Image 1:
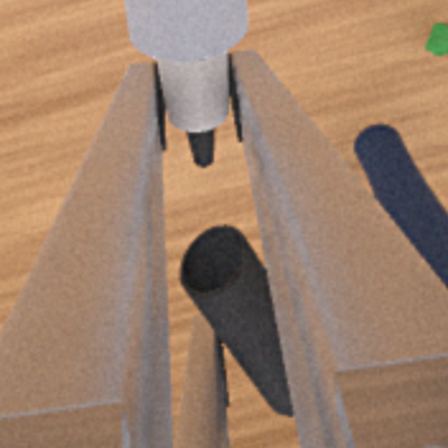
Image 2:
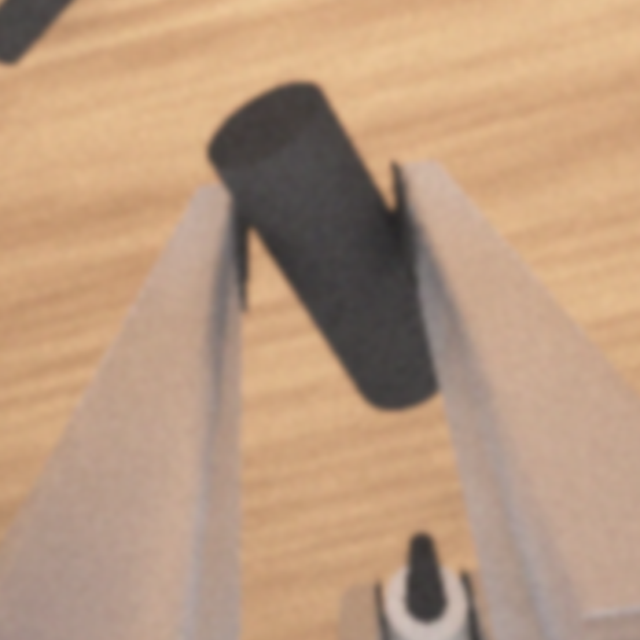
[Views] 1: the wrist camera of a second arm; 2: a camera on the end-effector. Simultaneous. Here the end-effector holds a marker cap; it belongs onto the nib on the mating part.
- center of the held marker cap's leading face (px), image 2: (409, 359)
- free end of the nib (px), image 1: (203, 159)
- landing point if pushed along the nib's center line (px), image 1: (199, 145)
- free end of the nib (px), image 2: (421, 544)
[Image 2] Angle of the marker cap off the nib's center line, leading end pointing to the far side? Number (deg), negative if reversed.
2
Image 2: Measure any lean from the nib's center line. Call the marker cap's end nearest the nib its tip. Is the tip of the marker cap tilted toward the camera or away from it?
away
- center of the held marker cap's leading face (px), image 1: (212, 258)
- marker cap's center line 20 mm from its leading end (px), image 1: (255, 321)
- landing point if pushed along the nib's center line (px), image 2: (420, 518)
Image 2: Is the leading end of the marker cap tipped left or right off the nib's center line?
right
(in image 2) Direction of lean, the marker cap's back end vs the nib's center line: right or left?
left
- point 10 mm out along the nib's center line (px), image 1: (208, 203)
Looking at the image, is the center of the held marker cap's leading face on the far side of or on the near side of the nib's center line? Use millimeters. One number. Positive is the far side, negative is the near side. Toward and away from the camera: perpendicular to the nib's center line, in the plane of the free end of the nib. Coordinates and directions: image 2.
3.8
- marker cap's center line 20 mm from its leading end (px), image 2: (339, 245)
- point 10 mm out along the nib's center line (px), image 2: (417, 489)
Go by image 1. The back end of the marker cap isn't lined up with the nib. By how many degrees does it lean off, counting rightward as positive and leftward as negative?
+22°
